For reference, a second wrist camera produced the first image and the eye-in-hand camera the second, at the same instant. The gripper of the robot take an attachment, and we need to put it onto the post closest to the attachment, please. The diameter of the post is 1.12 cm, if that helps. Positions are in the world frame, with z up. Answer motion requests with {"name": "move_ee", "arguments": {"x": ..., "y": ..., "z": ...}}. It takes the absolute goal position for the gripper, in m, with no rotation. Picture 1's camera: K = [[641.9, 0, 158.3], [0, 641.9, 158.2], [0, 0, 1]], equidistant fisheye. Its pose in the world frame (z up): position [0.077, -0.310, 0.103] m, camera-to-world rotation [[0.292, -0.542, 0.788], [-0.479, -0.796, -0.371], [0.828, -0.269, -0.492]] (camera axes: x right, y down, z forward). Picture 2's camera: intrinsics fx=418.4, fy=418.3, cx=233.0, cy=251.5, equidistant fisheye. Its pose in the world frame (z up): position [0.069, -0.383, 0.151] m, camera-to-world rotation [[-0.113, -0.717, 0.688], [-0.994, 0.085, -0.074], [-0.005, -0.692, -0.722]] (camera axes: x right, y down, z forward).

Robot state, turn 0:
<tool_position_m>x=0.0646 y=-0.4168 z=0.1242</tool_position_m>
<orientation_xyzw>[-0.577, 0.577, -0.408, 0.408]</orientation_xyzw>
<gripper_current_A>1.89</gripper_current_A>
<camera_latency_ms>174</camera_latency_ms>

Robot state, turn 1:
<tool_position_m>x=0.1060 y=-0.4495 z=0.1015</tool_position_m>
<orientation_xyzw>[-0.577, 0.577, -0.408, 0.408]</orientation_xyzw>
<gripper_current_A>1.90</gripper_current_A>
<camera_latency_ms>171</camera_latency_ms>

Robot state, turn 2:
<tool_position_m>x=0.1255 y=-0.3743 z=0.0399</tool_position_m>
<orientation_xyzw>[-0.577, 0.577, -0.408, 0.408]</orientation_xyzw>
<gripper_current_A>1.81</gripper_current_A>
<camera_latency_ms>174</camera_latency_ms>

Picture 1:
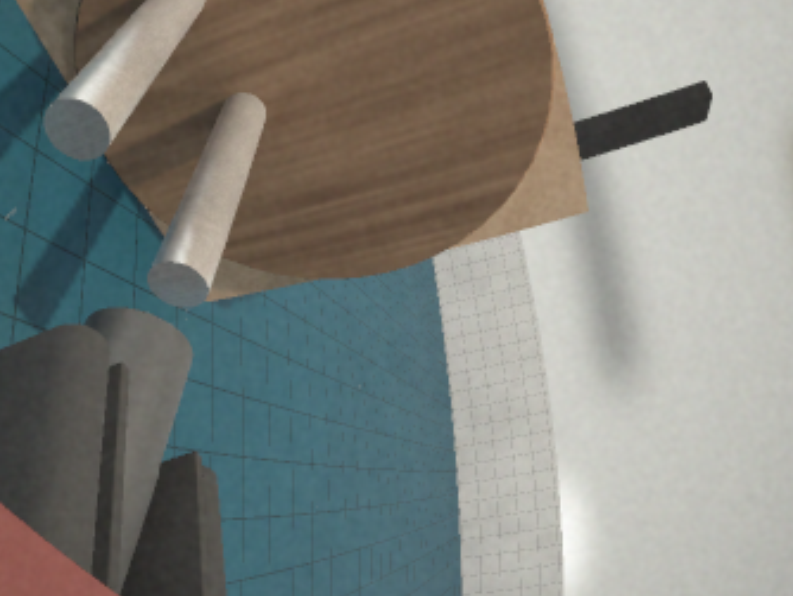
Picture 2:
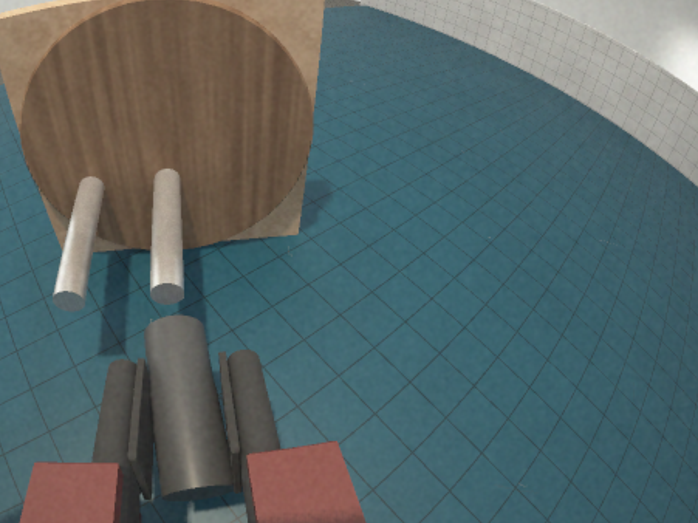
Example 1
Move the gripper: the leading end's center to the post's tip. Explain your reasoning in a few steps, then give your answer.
Now at x=0.1255 y=-0.3743 z=0.0399
Move by x=0.0115 y=0.0014 z=0.0049
x: 0.1255 + 0.0115 = 0.1370
y: -0.3743 + 0.0014 = -0.3729
z: 0.0399 + 0.0049 = 0.0448
Answer: {"name": "move_ee", "arguments": {"x": 0.1370, "y": -0.3729, "z": 0.0448}}
